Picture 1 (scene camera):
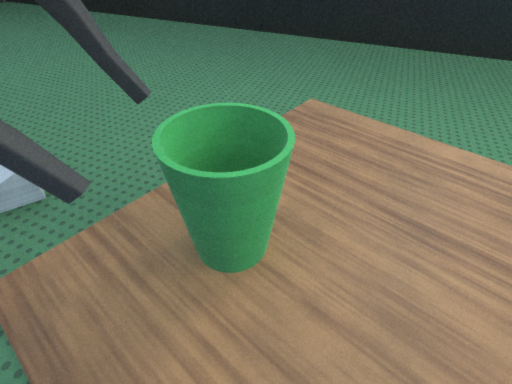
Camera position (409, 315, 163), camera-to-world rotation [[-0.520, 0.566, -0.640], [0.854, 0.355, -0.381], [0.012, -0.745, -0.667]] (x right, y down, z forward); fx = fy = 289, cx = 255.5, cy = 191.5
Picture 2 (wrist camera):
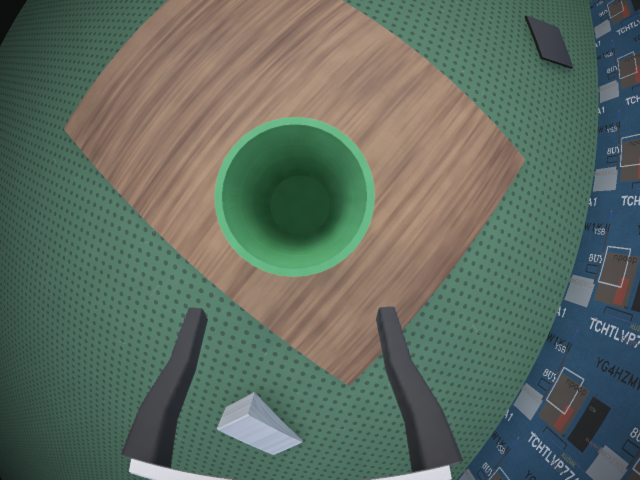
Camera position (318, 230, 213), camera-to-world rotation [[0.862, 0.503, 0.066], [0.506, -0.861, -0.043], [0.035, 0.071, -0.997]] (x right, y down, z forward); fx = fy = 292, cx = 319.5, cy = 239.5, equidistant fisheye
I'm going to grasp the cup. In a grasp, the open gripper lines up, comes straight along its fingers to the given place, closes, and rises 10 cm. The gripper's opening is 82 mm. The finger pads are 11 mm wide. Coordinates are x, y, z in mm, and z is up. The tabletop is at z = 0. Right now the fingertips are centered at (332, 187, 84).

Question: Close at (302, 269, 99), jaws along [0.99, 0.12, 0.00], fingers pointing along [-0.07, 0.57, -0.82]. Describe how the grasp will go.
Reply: The fingers miss it, and close on air.
